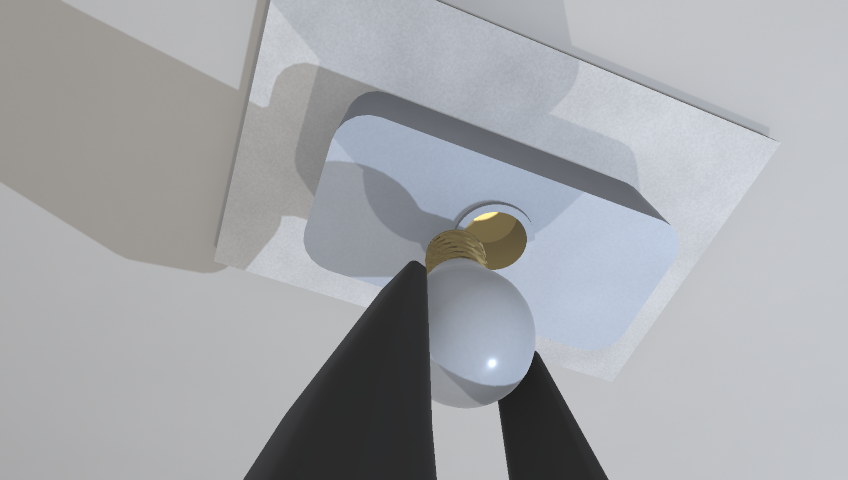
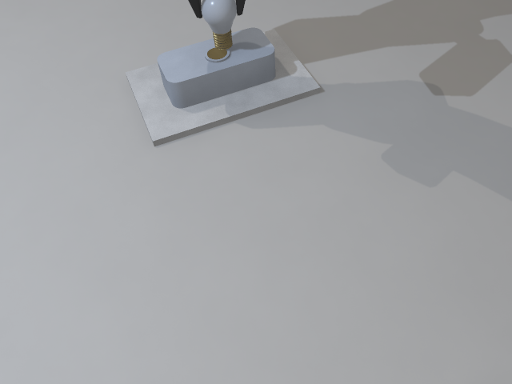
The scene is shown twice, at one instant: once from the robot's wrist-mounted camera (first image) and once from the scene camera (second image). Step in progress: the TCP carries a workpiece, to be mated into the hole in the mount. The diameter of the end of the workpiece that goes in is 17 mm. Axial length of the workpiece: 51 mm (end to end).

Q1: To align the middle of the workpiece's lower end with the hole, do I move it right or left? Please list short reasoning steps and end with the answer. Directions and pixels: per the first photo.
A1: Leading end at (454, 254), hole at (494, 241)
Gap along the axis ≈ 1.6 mm
Pushed straight in, it lands at (454, 252)
Its miss has a component of 40.7 px left
Scale that way ≈ 3.56 px/mm
Offset = 40.7 / 3.56 = 11.4 mm
Final answer: Right

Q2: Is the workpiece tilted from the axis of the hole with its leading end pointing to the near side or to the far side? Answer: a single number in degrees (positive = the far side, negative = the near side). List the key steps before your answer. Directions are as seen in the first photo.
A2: Leading end at (454, 254)
50 mm back along its center line: (469, 378)
If it were straight, that would be at (468, 378)
The difference has a component of 0.1 px to the far side
At about 3.92 px/mm, that's 0.1 / 3.92 = 0.0 mm
Its rear end leans asin(0.0 / 50) = 0° that way
Final answer: 0
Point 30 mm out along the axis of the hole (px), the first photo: (509, 302)
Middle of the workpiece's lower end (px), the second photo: (223, 44)
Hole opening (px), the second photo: (217, 53)
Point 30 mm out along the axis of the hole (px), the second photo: (212, 23)
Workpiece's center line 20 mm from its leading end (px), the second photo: (221, 25)
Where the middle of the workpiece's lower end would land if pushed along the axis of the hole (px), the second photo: (223, 46)
